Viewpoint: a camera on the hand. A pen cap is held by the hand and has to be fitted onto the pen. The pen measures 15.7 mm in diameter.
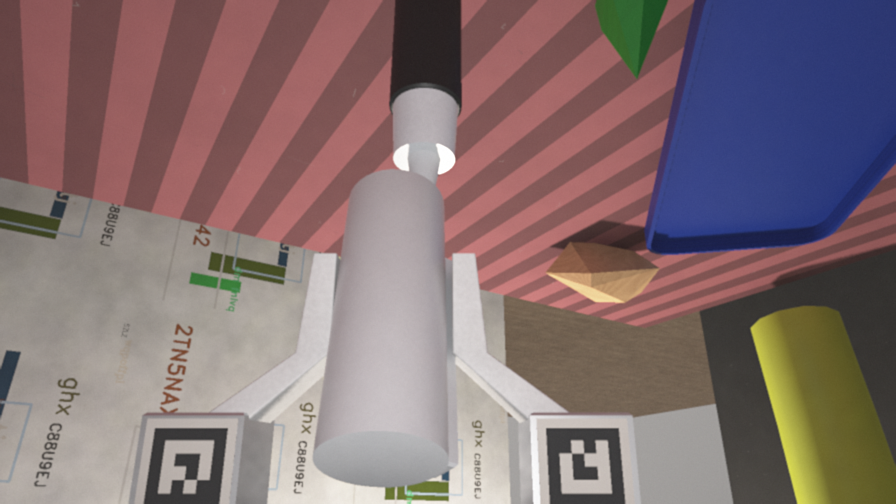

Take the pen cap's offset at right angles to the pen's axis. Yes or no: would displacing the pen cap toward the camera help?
No

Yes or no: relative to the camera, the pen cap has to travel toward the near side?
No

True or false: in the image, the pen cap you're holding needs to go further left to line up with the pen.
False

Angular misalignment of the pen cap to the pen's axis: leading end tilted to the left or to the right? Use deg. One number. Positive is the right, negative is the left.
0

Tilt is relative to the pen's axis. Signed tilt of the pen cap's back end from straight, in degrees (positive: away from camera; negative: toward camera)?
-18°

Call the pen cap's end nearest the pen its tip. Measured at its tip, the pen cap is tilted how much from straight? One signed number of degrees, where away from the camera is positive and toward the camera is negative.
+18°
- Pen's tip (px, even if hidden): (423, 195)
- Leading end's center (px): (396, 205)
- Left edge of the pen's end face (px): (412, 195)
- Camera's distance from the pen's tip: 13.3 cm
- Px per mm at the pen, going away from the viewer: 2.2
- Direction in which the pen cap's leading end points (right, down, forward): [-0.02, -0.74, 0.68]
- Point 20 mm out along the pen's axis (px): (420, 278)
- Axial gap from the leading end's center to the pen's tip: 0.44 cm
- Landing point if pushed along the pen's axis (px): (397, 187)
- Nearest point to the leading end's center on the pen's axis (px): (422, 213)
